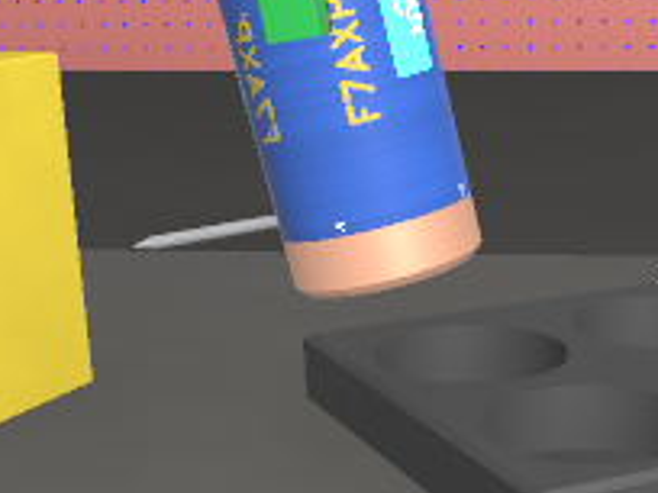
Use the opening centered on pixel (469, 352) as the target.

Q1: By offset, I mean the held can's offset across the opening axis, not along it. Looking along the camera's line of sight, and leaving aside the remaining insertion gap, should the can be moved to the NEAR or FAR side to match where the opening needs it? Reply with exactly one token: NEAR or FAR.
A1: FAR
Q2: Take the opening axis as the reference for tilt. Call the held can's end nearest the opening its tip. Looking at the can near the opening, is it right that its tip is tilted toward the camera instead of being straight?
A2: Yes
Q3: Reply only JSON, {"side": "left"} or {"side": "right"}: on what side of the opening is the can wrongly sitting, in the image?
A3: {"side": "left"}
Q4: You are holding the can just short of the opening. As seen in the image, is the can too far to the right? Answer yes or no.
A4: No
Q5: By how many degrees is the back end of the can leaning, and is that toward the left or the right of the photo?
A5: 13°, toward the left.
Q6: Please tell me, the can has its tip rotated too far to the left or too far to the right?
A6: Too far to the right.
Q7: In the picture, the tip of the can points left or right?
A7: right
